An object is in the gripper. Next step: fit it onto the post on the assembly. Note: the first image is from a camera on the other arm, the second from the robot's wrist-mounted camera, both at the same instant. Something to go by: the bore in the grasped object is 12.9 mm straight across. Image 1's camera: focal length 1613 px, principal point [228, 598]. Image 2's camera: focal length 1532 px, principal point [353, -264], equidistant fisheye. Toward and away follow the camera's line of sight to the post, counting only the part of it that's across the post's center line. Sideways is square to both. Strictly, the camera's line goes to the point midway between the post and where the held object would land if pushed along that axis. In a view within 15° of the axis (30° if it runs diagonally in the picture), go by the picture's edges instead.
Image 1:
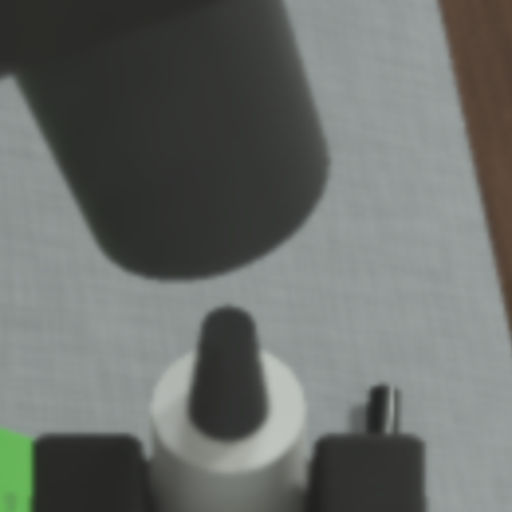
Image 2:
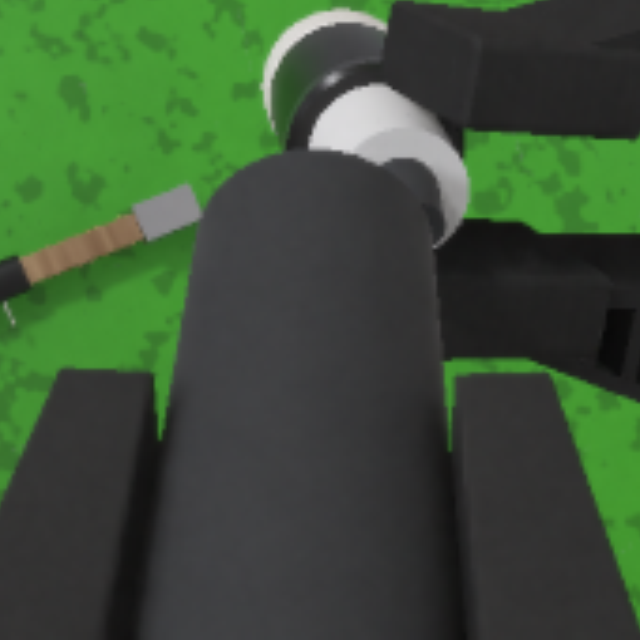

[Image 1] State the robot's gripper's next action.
Swing the object's rear end 16° right and 5° toward the camera, pivoting on its leading end. Shift the object 1.2 mm right and 8.1 mm toward the camera. Then slide it straight on.
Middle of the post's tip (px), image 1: [228, 328]
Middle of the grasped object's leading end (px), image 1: [208, 188]
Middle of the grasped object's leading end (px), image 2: [314, 248]
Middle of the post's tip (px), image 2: [421, 227]
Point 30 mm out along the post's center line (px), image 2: [514, 384]
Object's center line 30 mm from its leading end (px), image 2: [301, 545]
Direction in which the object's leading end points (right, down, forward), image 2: [0.00, -0.24, 0.97]
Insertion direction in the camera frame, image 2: [-0.12, 0.02, 0.99]
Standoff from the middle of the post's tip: 4.2 mm
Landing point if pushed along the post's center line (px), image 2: [308, 230]
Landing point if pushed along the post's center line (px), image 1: [209, 230]
